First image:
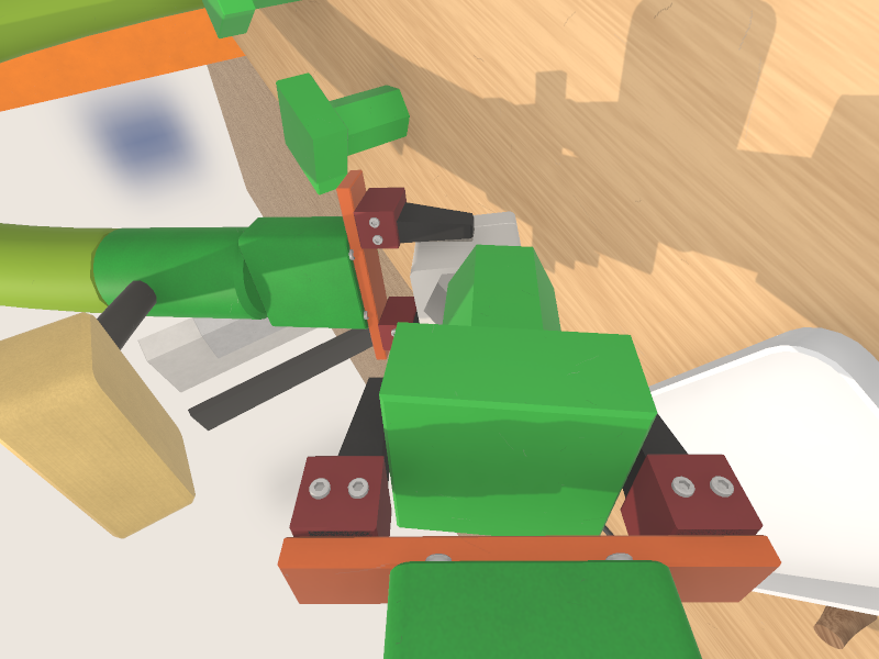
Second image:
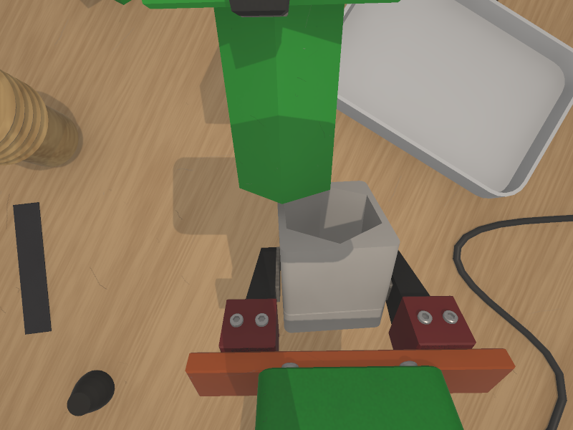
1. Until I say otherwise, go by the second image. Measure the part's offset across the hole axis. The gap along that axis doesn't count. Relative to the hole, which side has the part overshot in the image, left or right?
Left
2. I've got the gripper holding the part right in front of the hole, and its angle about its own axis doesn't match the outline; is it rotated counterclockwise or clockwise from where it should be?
It's rotated 7° clockwise from where it should be.
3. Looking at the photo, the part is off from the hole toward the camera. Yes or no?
No
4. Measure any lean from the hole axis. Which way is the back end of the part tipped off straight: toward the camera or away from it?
The back end is tipped toward the camera.
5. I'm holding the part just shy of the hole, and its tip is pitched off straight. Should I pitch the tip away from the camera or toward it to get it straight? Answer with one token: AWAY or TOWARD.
TOWARD
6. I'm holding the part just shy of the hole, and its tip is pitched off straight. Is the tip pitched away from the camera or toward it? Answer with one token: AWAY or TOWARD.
AWAY
